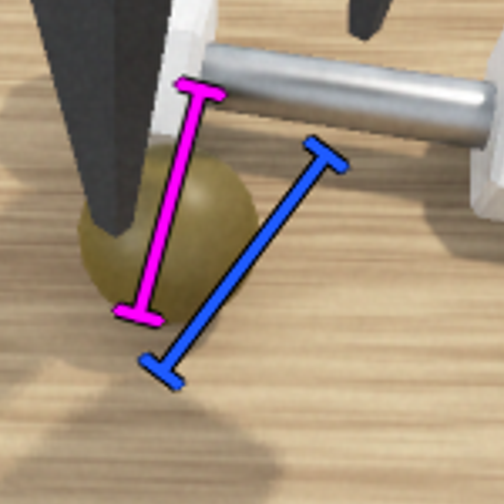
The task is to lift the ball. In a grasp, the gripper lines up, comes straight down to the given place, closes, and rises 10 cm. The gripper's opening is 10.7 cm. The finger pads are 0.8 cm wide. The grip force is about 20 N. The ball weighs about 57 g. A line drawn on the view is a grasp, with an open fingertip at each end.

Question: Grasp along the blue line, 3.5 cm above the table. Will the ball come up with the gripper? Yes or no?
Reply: No
